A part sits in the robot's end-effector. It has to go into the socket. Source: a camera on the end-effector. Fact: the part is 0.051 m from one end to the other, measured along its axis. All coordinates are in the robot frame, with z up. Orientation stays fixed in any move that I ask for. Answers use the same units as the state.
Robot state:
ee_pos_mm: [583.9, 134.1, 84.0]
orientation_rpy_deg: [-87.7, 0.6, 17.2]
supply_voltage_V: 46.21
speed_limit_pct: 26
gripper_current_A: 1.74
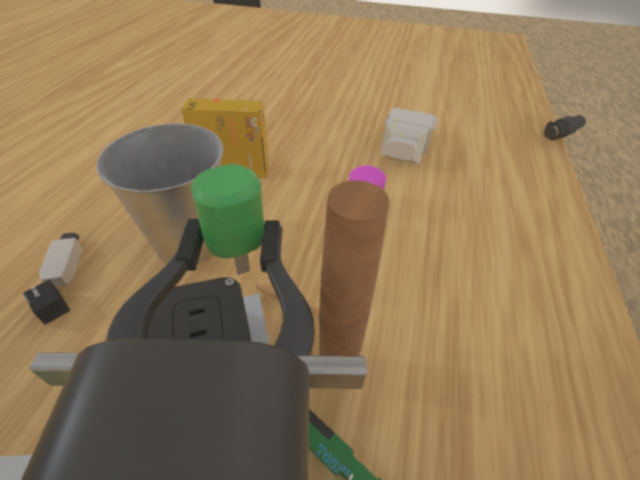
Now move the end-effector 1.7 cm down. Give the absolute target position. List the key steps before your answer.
Now at [583.9, 134.1, 84.0]
Move by [0.0, 0.0, -17.0]
x: 583.9 + 0.0 = 583.9
y: 134.1 + 0.0 = 134.1
z: 84.0 - 17.0 = 67.0
=> [583.9, 134.1, 67.0]
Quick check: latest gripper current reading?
1.74 A
